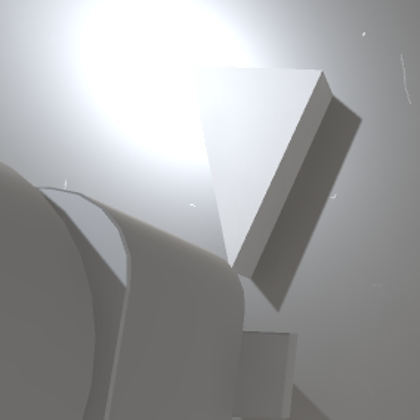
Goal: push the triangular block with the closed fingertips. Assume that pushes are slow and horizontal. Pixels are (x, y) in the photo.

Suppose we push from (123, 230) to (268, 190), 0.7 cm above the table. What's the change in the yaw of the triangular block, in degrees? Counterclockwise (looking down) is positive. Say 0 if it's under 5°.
36
